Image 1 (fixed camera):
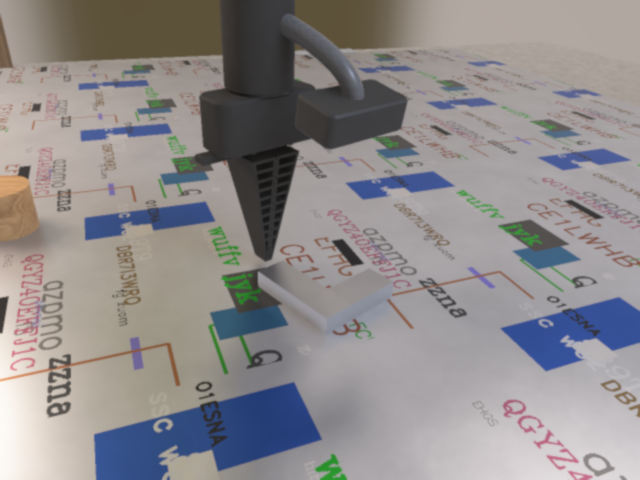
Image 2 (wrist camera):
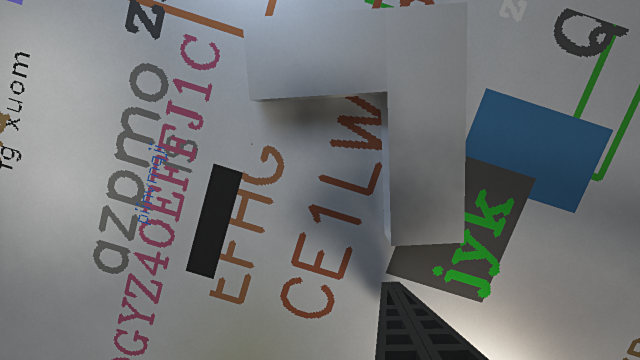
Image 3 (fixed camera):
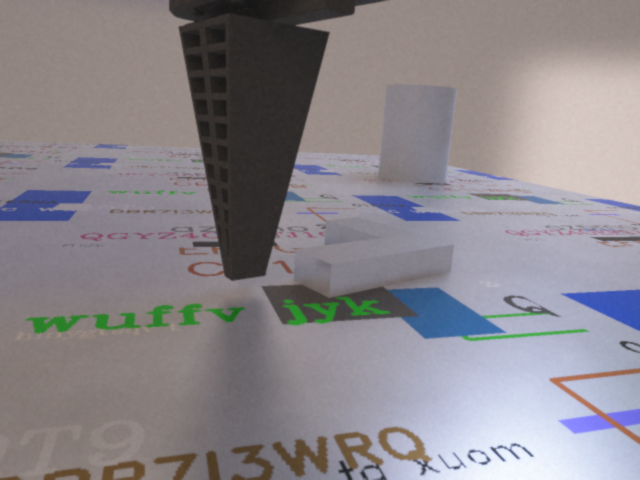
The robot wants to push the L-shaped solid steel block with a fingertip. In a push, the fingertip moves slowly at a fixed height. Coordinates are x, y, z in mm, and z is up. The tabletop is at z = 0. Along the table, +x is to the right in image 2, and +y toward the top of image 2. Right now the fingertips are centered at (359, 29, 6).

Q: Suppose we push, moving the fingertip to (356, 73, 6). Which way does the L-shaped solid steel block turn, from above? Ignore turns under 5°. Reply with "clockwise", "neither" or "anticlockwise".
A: neither
